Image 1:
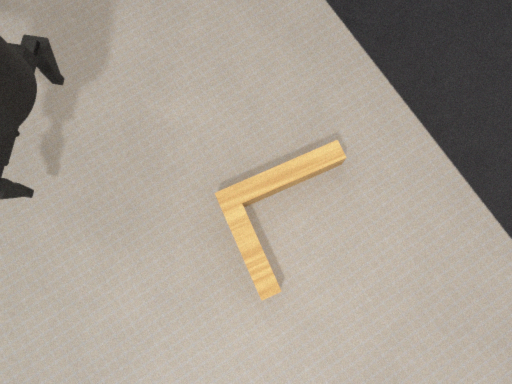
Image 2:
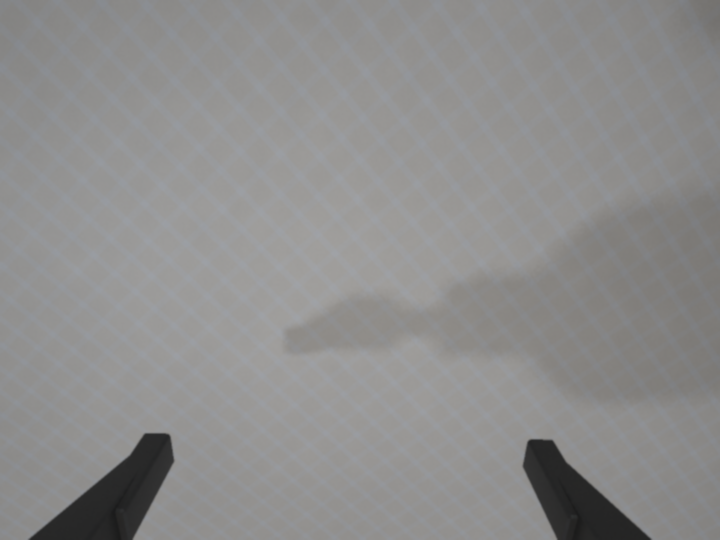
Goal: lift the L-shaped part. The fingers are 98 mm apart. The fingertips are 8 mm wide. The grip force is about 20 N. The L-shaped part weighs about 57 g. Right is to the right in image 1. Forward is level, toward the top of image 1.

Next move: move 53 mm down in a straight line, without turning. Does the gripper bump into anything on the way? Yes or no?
Yes
